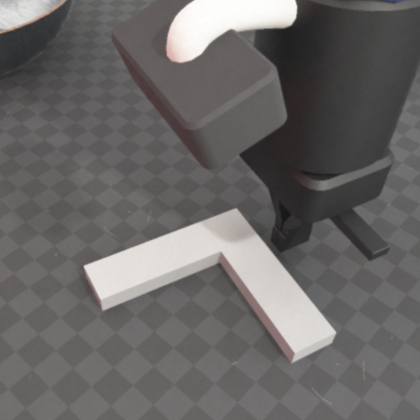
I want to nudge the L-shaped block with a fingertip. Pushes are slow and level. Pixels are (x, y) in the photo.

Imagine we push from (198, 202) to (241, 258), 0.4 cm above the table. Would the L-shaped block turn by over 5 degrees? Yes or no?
Yes
